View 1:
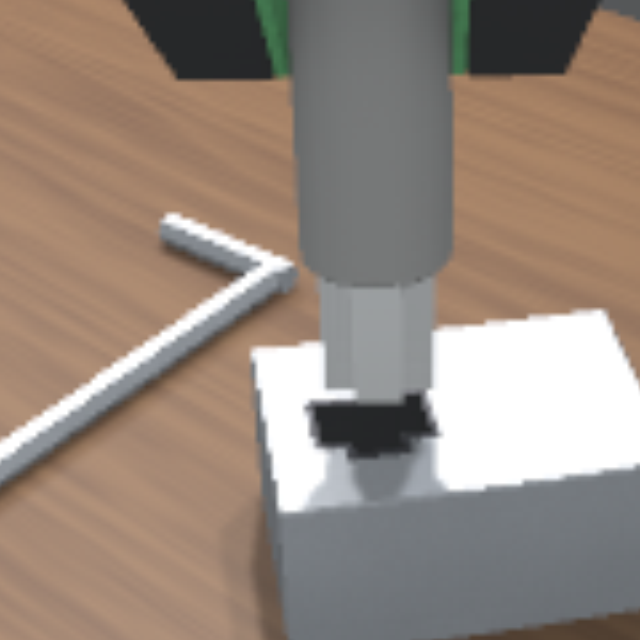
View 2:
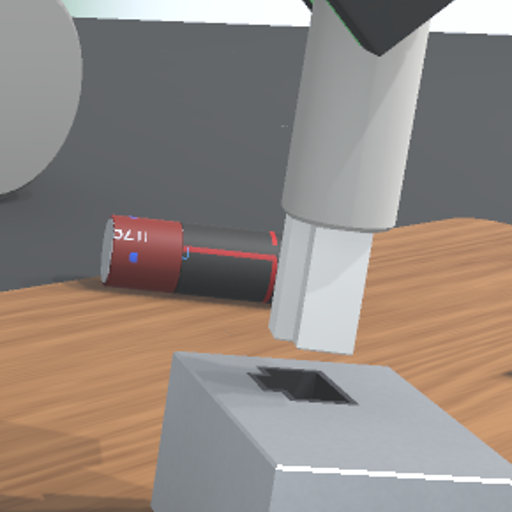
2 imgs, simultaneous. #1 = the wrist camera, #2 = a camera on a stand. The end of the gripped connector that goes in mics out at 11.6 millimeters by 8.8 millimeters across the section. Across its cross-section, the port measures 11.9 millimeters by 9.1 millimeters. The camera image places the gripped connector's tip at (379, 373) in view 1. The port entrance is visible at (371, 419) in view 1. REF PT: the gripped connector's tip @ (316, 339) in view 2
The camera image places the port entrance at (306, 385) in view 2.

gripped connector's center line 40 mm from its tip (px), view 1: (369, 29)
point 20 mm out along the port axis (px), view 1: (365, 264)
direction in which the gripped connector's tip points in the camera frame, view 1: [0.02, 0.88, 0.47]
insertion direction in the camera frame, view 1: [0.02, 0.88, 0.47]
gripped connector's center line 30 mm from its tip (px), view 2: (357, 93)
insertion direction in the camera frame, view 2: [-0.11, 0.97, 0.23]
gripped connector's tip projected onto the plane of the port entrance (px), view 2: (308, 388)
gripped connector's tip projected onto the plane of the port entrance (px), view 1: (381, 418)
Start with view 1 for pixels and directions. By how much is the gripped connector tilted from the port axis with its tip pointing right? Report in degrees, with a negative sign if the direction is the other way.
0
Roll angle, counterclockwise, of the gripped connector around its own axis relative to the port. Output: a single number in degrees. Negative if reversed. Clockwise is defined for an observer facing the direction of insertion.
-10
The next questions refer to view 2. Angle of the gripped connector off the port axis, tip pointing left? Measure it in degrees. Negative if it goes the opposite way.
0
